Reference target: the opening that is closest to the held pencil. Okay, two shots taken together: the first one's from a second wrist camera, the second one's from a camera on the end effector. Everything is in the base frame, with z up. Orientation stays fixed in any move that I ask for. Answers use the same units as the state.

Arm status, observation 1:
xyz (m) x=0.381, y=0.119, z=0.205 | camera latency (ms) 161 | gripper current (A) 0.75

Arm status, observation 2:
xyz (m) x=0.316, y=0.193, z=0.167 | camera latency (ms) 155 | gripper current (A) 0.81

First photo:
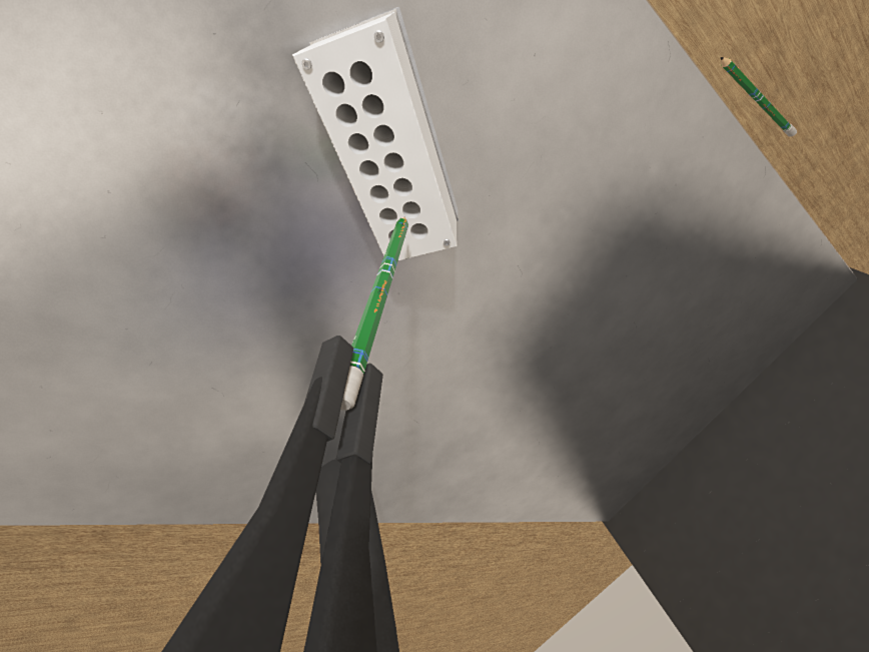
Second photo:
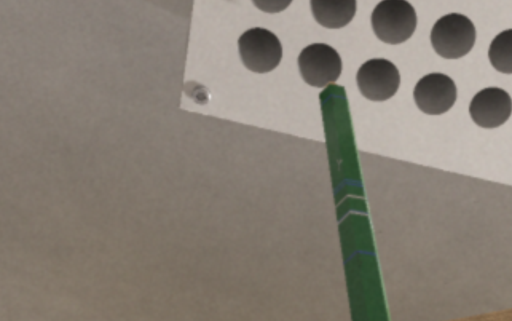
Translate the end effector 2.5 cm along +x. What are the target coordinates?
x=0.341, y=0.193, z=0.167
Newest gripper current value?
0.81 A
